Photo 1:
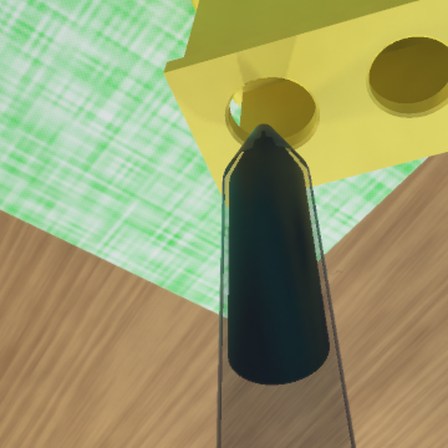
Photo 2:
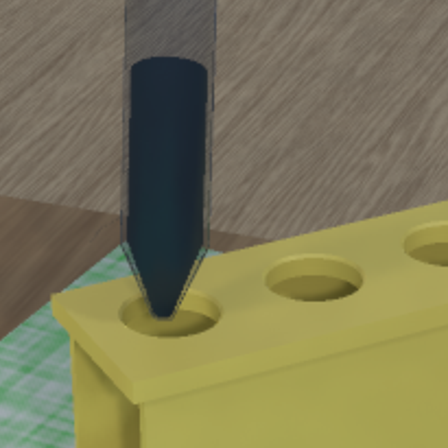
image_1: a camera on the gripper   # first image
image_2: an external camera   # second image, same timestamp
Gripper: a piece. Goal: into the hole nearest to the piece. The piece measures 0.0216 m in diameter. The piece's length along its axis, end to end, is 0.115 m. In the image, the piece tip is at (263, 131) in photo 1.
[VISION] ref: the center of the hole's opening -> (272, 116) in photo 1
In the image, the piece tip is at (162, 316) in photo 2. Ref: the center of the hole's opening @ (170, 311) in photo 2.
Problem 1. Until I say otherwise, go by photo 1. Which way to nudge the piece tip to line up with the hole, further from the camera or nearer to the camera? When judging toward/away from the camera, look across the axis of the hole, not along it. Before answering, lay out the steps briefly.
Photo 1: leading end at (263, 131), hole at (272, 116)
Photo 2: leading end at (162, 316), hole at (170, 311)
Let g be the gap along the axis, d the offset away from photo 1's camera, and s the offset to the right in photo 1
s ≈ -2.4 mm
In photo 1 it looks 4.1 mm out along the axis: 0.59 g + 0.81 d + 0.01 s = 4.1
In photo 2 it looks -1.0 mm out along the axis: 0.88 g - 0.47 d + 0.04 s = -1.0
Solving: g = 1.2 mm, d = 4.2 mm
Answer: nearer

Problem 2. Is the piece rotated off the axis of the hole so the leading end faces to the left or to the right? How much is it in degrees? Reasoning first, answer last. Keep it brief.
Leading end at (263, 131)
50 mm back along its center line: (274, 285)
If it were straight, that would be at (257, 286)
The difference has a component of 16.4 px to the right
At about 5.01 px/mm, that's 16.4 / 5.01 = 3.3 mm
Its tail end leans asin(3.3 / 50) = 4° that way, so its leading end points to the left
Answer: 4° left
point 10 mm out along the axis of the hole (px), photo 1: (272, 139)
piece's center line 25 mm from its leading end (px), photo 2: (165, 222)
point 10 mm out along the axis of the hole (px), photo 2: (169, 275)
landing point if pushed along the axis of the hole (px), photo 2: (162, 320)
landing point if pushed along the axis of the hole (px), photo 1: (263, 129)

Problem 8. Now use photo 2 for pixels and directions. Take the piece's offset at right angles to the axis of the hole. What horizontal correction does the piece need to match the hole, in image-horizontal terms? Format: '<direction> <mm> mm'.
right 2.1 mm

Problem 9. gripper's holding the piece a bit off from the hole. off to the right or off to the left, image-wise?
to the left
